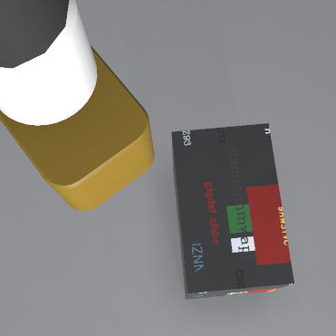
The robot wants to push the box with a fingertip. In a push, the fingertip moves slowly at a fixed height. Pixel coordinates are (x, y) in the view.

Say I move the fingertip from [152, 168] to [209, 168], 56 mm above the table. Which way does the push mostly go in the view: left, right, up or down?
right

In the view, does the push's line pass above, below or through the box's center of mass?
Above it

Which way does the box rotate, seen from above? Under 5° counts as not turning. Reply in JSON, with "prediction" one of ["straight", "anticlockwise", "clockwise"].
{"prediction": "clockwise"}
